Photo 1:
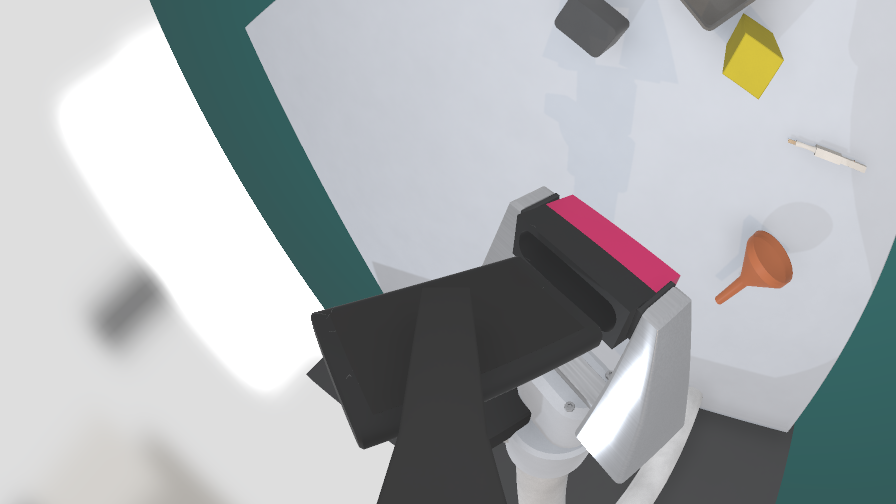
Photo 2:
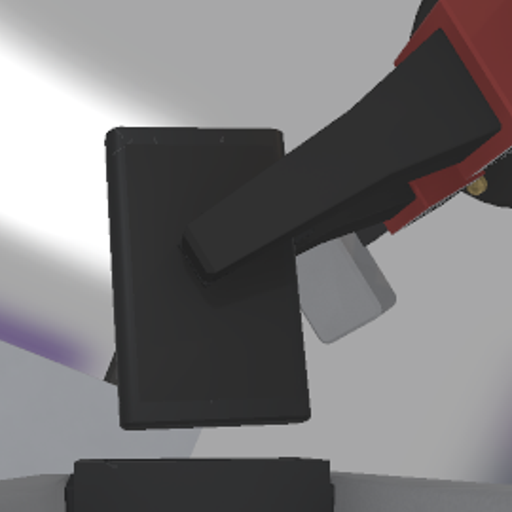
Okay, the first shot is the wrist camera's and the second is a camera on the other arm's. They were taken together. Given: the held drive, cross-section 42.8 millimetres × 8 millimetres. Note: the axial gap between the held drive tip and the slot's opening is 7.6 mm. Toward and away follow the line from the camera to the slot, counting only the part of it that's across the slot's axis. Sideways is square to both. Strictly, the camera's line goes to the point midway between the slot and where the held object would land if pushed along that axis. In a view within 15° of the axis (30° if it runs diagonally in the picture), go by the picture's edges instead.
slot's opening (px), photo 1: (563, 278)
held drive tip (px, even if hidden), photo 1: (555, 297)
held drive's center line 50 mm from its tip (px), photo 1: (404, 351)
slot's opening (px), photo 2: (195, 459)
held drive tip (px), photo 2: (215, 425)
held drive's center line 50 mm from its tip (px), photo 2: (199, 214)
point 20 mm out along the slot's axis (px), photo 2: (194, 369)
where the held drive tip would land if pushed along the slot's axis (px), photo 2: (216, 459)
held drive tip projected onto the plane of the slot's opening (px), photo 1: (572, 288)

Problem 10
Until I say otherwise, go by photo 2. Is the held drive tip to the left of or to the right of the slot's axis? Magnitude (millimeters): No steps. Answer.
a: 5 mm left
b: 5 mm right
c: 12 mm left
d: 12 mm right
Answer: b

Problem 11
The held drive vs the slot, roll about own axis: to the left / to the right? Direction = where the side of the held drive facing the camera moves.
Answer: right

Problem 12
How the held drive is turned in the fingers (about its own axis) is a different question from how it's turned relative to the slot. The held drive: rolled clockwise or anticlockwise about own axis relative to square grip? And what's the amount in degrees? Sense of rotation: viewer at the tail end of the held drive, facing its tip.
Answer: anticlockwise, 5°

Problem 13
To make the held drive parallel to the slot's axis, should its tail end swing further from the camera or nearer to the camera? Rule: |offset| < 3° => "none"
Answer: nearer

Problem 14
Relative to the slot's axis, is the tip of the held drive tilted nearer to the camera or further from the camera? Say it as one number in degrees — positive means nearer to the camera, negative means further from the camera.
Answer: 6

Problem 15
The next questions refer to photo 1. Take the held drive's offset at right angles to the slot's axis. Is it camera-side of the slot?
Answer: Yes.

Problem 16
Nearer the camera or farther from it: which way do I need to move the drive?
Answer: Farther from it.
